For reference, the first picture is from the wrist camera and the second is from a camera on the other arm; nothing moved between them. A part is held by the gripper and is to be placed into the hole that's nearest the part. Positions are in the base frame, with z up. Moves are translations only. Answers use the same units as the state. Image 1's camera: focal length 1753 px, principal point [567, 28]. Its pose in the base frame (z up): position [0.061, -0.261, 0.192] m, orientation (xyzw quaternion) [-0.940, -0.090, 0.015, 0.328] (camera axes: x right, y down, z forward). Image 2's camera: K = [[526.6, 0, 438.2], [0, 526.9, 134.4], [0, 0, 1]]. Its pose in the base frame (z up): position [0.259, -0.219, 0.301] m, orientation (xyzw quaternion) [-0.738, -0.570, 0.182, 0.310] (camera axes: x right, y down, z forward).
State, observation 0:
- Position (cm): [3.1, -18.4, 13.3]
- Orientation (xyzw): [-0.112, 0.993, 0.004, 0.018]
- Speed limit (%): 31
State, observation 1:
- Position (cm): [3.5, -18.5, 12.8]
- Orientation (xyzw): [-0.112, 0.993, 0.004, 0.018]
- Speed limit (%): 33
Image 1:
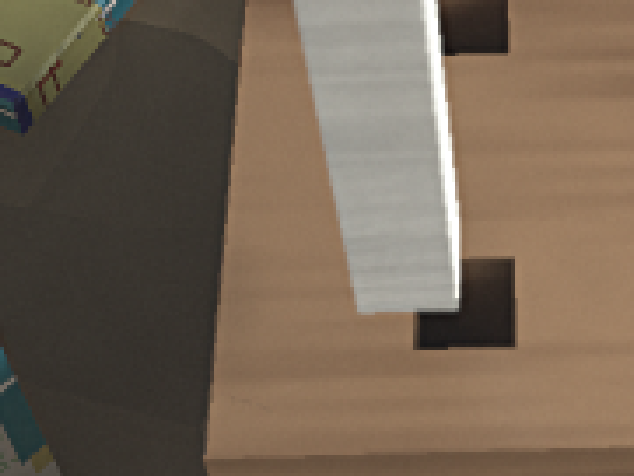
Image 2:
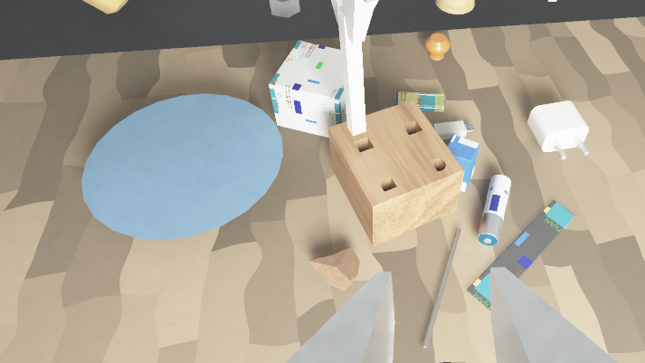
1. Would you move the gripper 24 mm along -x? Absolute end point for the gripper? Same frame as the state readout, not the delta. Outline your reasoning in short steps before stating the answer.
Now at [3.5, -18.5, 12.8]
Move by [-2.4, 0.0, 0.0]
x: 3.5 - 2.4 = 1.1
y: -18.5 + 0.0 = -18.5
z: 12.8 + 0.0 = 12.8
Answer: [1.1, -18.5, 12.8]
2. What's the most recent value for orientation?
[-0.112, 0.993, 0.004, 0.018]
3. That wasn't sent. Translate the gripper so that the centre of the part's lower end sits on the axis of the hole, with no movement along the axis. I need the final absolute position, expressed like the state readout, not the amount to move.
[3.9, -18.1, 12.8]
